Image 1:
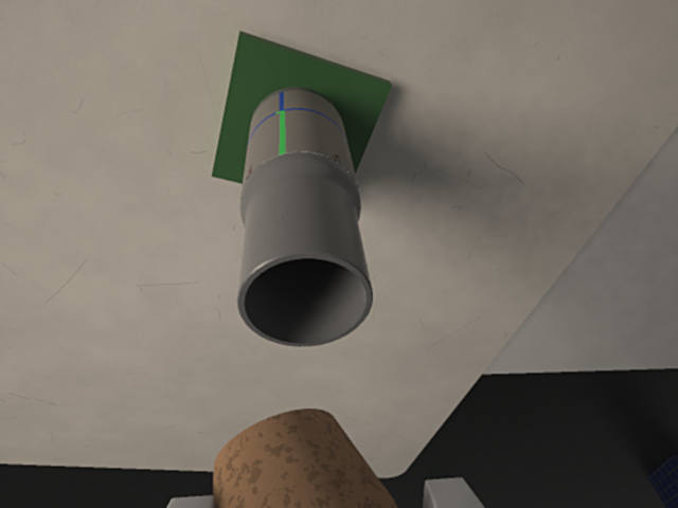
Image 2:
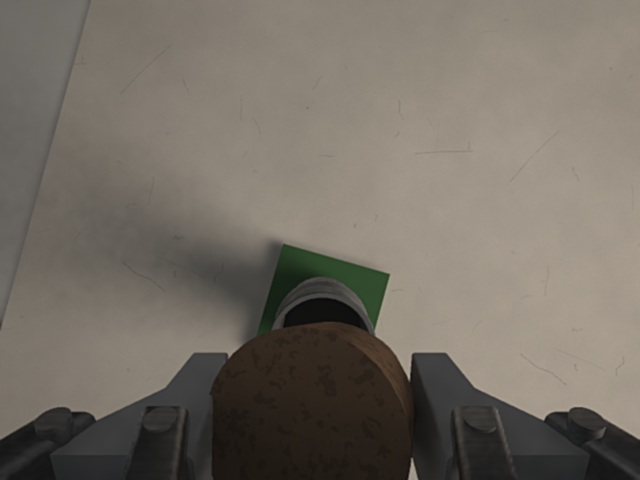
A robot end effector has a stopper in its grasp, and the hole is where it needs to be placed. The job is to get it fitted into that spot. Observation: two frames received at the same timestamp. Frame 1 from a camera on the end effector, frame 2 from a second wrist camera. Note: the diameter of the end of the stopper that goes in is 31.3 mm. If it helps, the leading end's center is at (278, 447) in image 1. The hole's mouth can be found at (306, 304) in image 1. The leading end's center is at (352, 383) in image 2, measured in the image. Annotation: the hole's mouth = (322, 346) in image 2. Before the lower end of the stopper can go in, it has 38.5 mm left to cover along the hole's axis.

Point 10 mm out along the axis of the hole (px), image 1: (307, 334)
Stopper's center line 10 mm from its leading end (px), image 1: (294, 499)
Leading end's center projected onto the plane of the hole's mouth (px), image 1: (279, 302)
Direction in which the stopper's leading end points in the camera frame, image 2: [0.30, 0.08, 0.95]
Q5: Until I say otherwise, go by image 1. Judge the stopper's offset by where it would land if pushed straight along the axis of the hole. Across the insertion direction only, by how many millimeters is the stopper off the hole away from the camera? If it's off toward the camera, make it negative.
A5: -1.2 mm
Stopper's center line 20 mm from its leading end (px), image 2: (328, 408)
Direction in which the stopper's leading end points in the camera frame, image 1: [-0.38, -0.62, 0.68]
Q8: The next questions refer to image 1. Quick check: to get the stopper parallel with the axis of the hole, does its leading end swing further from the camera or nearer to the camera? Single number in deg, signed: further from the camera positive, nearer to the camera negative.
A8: +2
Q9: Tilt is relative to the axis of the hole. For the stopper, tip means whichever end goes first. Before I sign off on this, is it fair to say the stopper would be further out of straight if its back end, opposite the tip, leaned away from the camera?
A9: Yes
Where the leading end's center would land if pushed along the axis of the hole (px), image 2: (343, 350)
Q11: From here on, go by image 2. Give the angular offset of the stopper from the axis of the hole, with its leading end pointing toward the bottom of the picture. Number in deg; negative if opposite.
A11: +1
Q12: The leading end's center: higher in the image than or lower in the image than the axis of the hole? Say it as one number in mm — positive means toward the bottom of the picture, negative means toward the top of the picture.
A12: +1.1
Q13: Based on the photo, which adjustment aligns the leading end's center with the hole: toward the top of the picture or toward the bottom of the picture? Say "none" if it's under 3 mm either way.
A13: none
